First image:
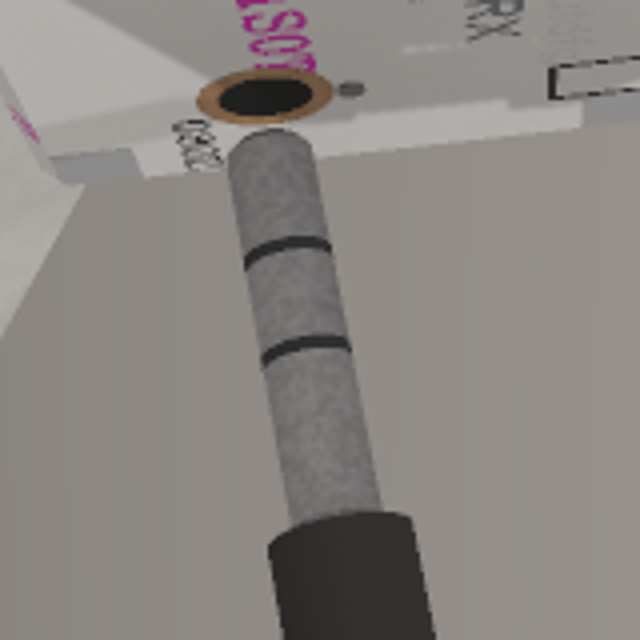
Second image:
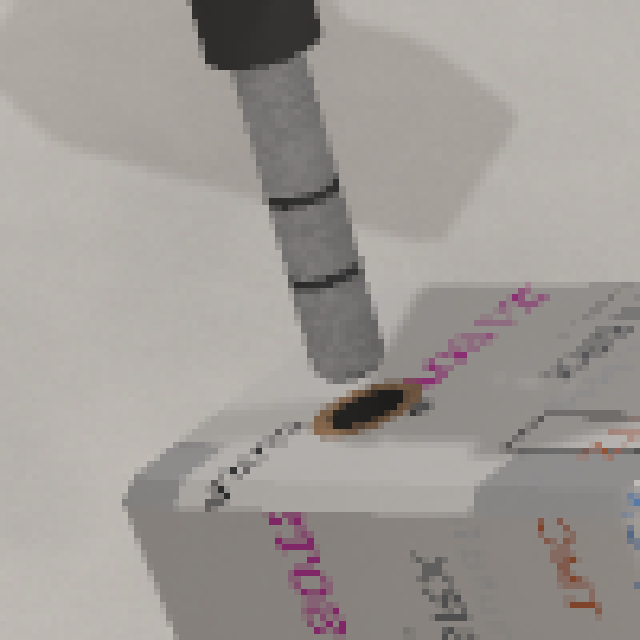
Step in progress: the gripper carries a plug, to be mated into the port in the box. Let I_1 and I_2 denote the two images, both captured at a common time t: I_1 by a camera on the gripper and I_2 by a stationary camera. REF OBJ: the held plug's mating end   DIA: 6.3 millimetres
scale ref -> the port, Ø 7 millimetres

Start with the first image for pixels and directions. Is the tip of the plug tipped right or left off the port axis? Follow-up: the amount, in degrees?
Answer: 5 deg left
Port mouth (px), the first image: [265, 97]
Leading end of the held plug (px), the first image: [266, 142]
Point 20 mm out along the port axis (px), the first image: [288, 356]
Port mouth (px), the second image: [367, 408]
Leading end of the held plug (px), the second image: [351, 370]
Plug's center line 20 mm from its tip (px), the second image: [293, 155]
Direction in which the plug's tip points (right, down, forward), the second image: [0.25, 0.92, 0.30]
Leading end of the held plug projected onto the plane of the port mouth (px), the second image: [365, 408]
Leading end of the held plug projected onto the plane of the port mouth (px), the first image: [262, 97]

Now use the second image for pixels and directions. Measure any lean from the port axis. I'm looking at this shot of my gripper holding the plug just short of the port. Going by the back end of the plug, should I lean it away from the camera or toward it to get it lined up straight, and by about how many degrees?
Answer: Away from the camera, 2°

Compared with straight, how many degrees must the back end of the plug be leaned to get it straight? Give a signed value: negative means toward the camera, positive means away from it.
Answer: +2°
